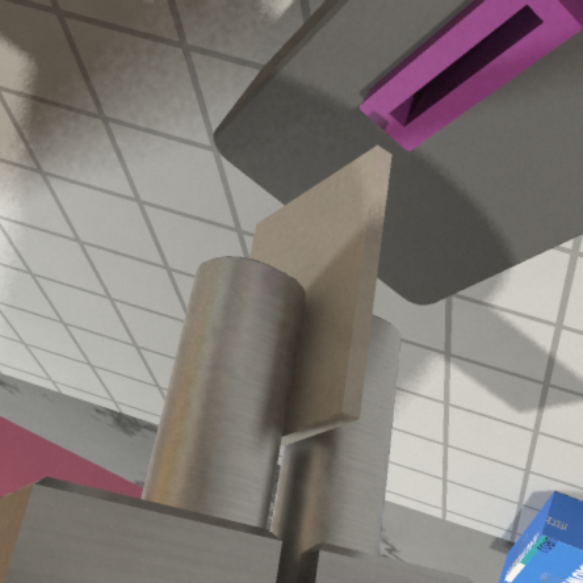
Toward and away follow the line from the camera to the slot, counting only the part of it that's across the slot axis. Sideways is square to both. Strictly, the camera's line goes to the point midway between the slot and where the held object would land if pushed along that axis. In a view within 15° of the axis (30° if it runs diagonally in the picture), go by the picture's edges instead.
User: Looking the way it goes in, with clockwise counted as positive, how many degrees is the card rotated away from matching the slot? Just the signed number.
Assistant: +6
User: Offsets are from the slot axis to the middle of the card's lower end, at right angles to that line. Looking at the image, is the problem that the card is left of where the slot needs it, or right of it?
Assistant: It's left of it.
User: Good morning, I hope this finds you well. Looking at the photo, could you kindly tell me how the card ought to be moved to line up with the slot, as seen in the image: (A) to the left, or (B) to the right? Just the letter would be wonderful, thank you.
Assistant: B
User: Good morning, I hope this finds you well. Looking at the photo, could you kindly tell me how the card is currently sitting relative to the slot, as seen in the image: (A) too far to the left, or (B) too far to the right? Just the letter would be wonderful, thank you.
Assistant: A
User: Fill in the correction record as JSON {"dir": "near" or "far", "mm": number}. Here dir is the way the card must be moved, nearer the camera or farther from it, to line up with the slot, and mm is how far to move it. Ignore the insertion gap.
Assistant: {"dir": "near", "mm": 20.7}
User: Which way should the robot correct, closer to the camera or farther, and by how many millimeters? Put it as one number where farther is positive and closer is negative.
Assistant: -20.7 mm
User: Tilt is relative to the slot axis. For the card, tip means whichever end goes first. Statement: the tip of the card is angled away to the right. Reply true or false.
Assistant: false
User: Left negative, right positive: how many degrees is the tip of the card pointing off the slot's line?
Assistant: -17°
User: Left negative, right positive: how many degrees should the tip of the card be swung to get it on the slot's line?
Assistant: 17°
